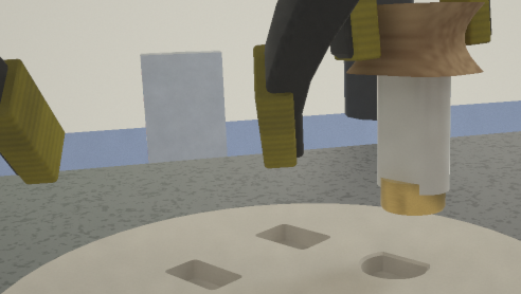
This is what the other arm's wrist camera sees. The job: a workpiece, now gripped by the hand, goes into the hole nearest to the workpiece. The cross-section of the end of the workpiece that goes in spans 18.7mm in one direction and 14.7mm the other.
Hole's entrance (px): (393,264)
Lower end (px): (412,207)
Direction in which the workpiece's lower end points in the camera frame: [0.02, 0.98, 0.19]
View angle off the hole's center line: 67°
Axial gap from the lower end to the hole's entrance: 17.3 mm
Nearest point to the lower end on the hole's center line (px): (394,208)
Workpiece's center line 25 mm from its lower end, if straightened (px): (413,122)
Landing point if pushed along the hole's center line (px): (412,262)

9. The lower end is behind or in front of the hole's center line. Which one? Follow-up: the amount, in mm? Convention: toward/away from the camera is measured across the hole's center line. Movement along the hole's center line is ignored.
Behind, 2.1 mm

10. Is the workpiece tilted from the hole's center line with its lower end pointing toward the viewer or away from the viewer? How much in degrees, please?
Toward, 2°

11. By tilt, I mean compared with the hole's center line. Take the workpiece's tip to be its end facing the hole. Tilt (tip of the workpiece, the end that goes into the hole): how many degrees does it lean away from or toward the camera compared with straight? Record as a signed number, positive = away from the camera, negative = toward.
-2°
